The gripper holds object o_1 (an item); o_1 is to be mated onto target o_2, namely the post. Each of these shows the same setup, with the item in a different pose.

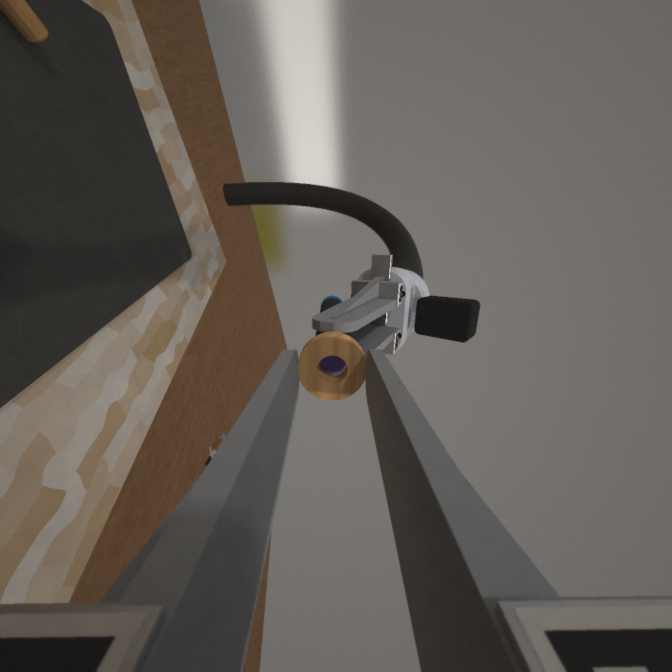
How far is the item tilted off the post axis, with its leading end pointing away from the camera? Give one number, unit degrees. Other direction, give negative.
0
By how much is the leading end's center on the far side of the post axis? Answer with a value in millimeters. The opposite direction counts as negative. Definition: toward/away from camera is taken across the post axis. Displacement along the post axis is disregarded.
0.1
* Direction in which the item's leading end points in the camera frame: [-0.01, -0.31, 0.95]

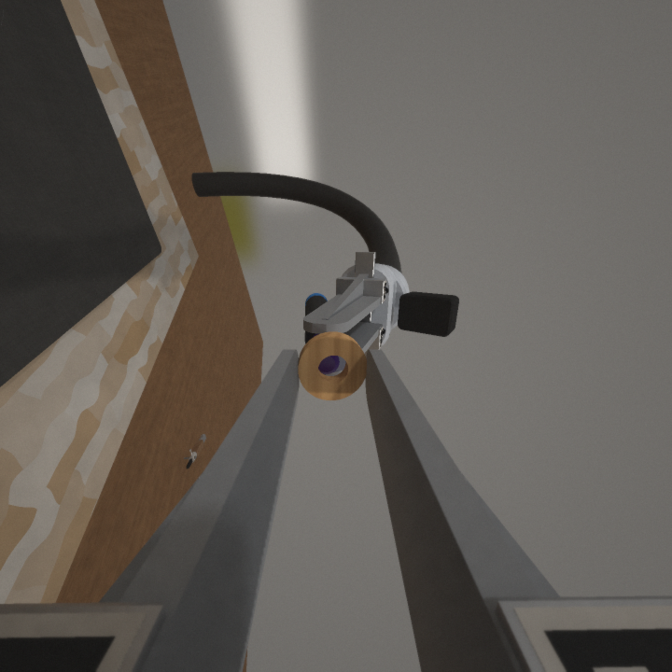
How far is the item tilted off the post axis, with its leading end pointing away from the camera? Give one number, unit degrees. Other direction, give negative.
2
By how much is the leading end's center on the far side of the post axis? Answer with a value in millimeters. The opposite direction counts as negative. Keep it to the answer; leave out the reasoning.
-0.6
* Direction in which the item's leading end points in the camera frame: [-0.12, -0.29, 0.95]

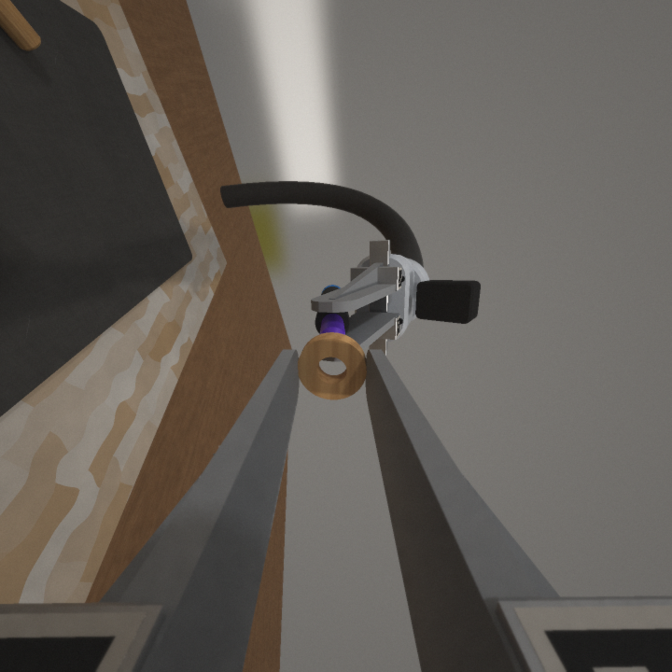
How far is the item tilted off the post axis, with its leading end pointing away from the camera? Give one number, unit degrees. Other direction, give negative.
-5
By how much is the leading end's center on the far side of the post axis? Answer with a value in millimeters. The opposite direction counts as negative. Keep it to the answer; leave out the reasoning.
8.5
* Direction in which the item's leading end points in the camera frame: [0.09, -0.38, 0.92]

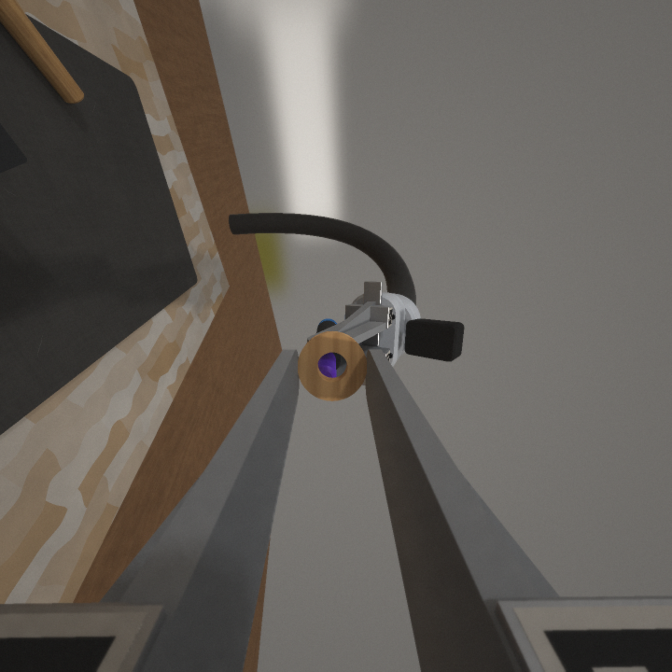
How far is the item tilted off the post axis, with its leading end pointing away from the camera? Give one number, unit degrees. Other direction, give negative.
7
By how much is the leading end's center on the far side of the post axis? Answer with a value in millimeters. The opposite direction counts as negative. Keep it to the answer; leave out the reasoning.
-11.6
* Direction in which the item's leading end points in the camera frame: [-0.01, -0.11, 0.99]

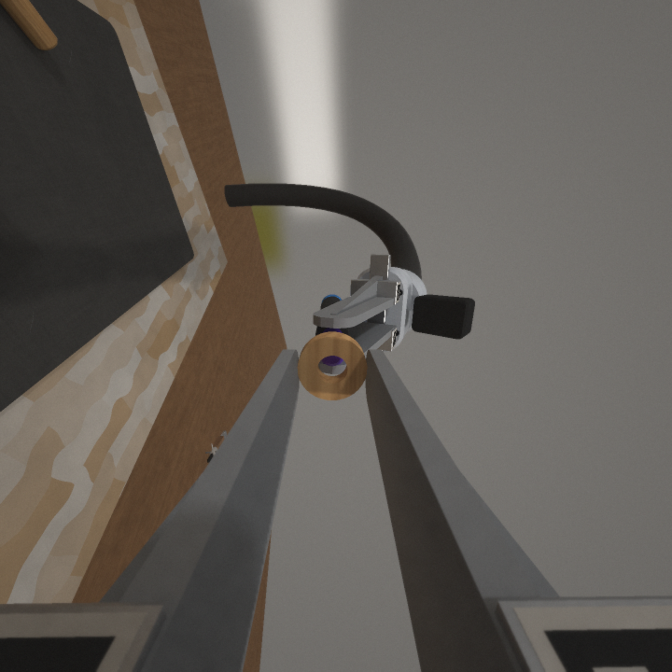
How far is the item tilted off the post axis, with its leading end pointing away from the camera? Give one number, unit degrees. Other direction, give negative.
0
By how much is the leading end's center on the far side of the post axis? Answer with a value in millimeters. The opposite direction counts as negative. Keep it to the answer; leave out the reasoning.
0.2
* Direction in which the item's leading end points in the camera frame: [-0.01, -0.31, 0.95]
